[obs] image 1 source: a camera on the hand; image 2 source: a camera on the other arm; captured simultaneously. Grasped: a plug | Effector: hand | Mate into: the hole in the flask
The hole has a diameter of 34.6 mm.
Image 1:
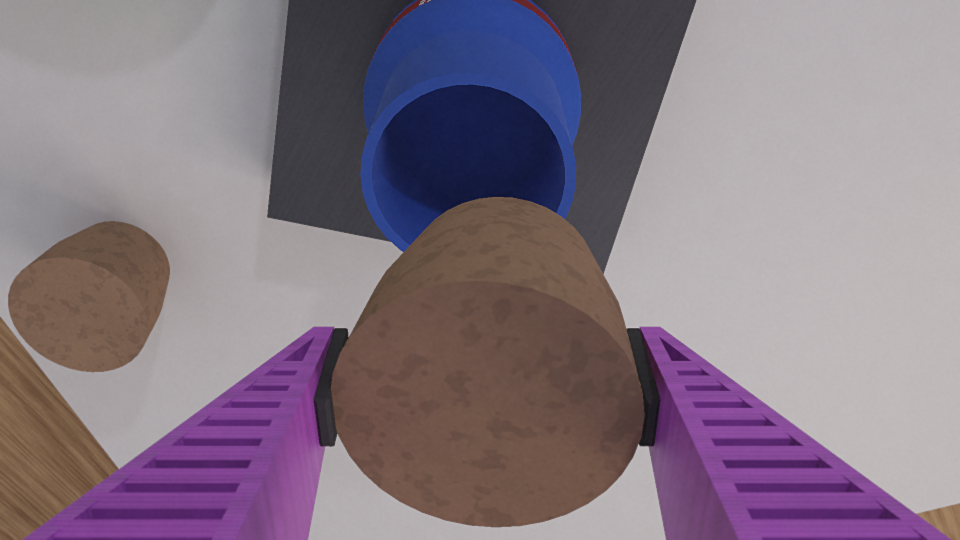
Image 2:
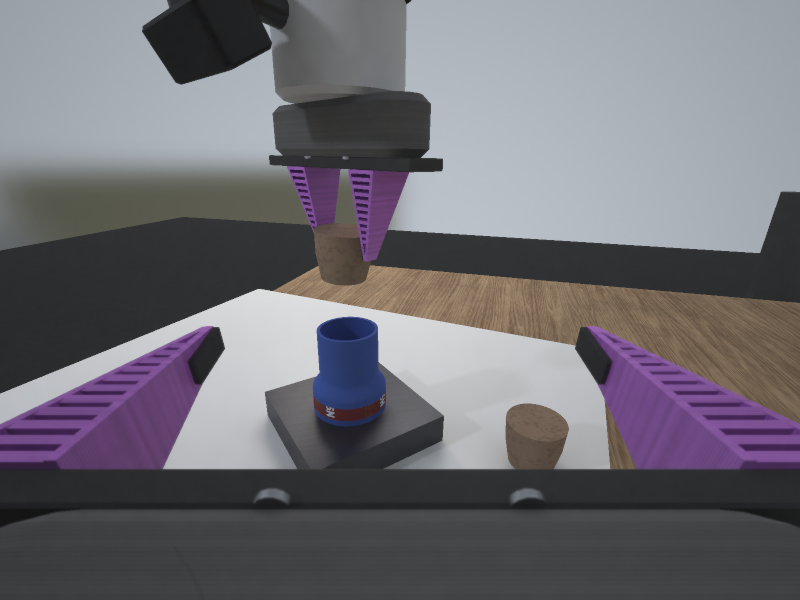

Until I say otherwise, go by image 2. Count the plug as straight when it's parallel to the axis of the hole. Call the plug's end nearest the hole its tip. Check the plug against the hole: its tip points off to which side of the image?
Left

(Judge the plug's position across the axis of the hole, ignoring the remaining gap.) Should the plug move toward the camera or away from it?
toward

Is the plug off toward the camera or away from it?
away

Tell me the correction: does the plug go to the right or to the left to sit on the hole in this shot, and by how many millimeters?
To the right, 1.1 millimeters

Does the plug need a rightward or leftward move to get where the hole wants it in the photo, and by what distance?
Rightward, 1.1 mm

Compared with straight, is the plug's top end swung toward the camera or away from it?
The top end is swung toward the camera.

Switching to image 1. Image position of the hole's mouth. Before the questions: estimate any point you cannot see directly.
(468, 179)

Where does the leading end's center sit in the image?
(501, 283)

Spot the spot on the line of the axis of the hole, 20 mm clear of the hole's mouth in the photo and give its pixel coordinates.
(466, 229)

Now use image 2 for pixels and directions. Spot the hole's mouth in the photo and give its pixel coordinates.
(347, 328)

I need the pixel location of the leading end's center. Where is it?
(343, 277)

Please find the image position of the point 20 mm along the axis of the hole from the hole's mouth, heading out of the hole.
(346, 298)

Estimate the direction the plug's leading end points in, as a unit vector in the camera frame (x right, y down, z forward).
[-0.08, 0.92, 0.39]

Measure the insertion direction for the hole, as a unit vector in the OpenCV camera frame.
[-0.01, 0.94, 0.35]

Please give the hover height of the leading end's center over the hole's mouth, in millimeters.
31.9 mm

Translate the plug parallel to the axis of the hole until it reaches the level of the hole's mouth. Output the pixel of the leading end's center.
(345, 324)

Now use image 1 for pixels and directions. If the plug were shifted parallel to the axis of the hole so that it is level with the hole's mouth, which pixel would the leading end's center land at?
(499, 194)

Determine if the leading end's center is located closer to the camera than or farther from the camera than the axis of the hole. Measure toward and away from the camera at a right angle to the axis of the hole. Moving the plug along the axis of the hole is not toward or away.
Farther

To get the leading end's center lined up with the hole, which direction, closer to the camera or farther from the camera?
Closer
